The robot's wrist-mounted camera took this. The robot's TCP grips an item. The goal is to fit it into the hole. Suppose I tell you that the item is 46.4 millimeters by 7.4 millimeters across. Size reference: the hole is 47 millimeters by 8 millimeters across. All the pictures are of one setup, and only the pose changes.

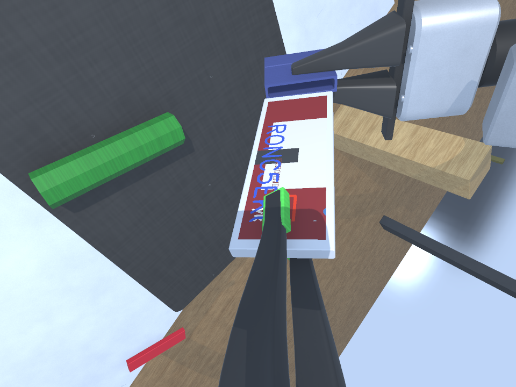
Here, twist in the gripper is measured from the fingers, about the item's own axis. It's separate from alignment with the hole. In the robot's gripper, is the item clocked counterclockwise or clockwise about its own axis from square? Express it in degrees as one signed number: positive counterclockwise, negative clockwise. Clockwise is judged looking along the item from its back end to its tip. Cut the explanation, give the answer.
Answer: -24.0
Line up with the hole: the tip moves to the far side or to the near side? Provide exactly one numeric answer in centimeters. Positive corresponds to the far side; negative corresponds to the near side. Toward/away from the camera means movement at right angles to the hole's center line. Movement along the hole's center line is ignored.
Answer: -0.07
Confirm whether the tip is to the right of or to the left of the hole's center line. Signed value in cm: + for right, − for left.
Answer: -0.33
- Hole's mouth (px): (300, 88)
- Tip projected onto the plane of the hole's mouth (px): (296, 90)

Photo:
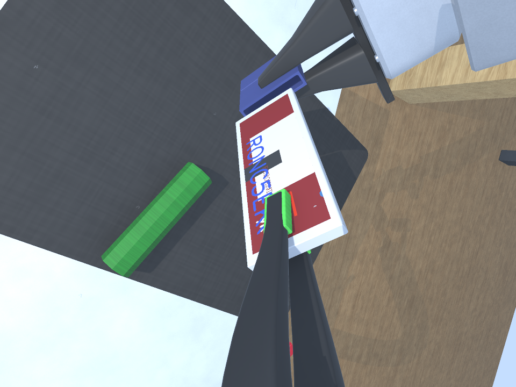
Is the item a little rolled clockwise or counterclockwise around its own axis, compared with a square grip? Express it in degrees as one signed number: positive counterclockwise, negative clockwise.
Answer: -2.3
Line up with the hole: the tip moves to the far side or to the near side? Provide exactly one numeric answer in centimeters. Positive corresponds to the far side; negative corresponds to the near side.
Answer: -0.32
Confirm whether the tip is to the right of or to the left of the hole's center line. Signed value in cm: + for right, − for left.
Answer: -0.59
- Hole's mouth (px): (272, 97)
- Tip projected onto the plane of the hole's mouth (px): (264, 102)
